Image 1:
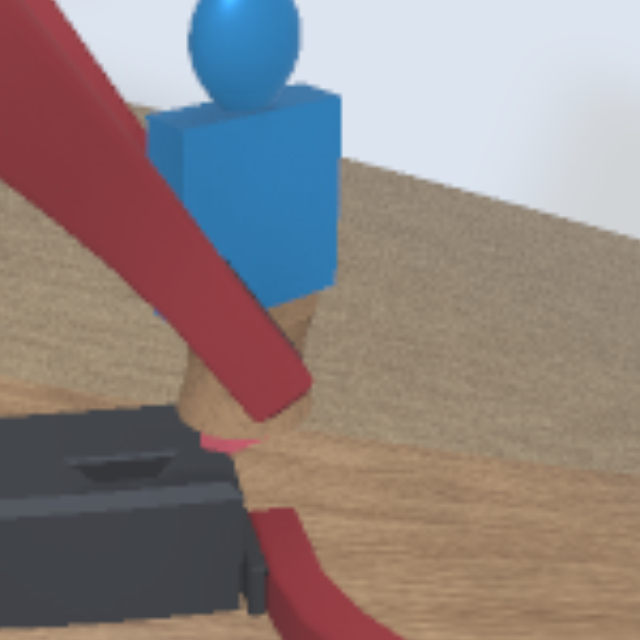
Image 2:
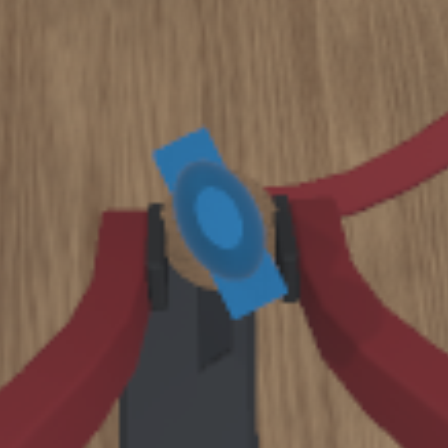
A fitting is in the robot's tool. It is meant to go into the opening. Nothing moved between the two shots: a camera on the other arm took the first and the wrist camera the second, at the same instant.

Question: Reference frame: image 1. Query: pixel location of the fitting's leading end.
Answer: [244, 439]

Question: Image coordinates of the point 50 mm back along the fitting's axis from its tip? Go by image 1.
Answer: [246, 49]

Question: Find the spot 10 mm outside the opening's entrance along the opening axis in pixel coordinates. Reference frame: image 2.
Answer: [214, 331]

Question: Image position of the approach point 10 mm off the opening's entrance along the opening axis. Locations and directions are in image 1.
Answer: [121, 402]

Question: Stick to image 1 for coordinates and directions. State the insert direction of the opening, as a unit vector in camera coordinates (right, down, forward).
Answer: [0.06, 0.93, 0.37]

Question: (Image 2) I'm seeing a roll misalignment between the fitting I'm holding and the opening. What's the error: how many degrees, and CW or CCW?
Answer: 26° CCW

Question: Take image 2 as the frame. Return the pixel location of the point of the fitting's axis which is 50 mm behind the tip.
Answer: [219, 221]

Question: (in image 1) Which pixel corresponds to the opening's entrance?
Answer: [124, 467]

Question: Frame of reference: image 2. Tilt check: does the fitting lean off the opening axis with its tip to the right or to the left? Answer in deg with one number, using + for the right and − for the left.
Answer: 0

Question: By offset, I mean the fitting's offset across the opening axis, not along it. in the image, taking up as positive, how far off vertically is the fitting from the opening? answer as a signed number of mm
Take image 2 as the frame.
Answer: +15.4 mm

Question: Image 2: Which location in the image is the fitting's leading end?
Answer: [220, 232]

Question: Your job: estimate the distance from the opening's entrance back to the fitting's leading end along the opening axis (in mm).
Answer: 3.3 mm

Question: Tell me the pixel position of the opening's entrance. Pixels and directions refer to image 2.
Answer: [215, 327]

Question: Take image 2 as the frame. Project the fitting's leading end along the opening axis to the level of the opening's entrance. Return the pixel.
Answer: [220, 232]

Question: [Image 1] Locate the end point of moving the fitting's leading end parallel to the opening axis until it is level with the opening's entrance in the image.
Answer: [243, 460]
